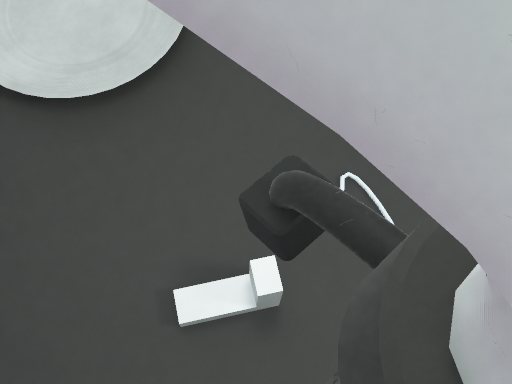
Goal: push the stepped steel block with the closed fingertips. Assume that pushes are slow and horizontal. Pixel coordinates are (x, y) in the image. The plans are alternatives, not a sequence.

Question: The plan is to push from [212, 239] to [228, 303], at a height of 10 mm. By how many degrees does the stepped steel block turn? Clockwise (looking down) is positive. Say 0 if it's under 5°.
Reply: -40

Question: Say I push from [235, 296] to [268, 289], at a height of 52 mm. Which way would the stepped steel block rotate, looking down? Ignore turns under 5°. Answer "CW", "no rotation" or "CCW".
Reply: CCW

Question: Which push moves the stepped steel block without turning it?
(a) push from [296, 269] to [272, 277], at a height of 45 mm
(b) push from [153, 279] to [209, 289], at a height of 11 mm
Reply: (a)
